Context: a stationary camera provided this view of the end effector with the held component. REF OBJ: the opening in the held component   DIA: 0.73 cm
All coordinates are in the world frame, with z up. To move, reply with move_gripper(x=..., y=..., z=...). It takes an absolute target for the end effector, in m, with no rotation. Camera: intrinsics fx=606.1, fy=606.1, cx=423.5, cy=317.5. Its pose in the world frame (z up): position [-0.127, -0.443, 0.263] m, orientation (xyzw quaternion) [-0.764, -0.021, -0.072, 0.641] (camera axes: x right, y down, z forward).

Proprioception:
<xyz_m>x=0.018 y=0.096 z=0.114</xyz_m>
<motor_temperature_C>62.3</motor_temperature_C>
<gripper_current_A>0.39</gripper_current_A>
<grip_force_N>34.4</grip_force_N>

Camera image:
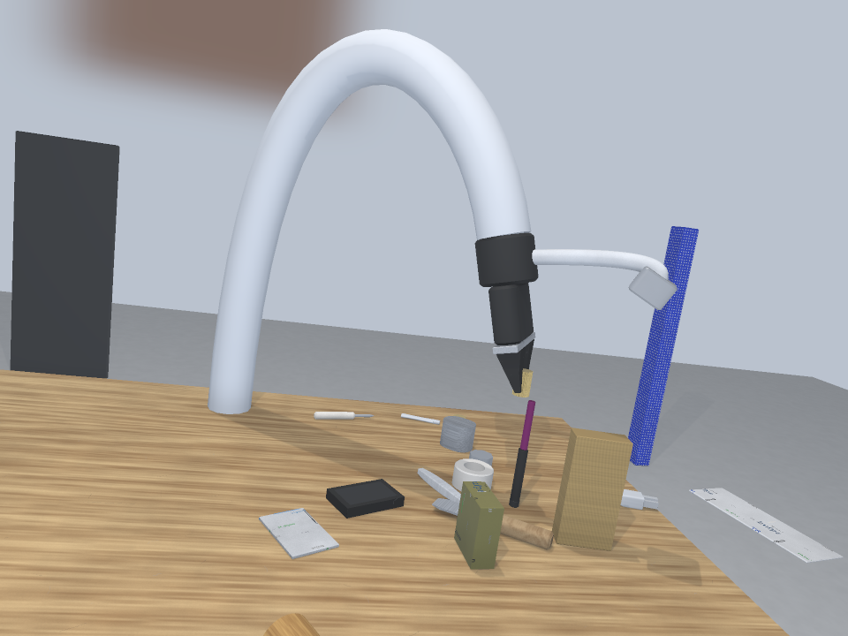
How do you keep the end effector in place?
move_gripper(x=0.018, y=0.096, z=0.114)
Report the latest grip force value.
34.4 N
